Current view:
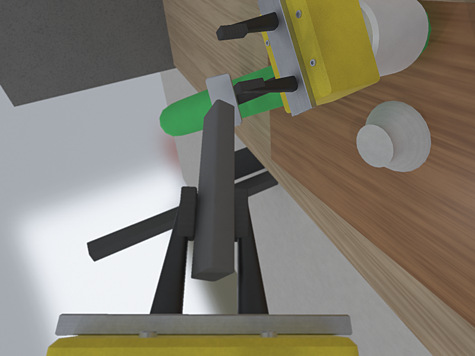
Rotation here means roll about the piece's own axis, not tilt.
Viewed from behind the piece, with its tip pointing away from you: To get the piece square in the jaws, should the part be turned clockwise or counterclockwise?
Counterclockwise
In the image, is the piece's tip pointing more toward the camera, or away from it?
Away
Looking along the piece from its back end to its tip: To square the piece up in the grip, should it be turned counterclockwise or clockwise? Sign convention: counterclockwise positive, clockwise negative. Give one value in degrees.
26.8
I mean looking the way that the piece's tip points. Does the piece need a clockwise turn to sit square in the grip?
No
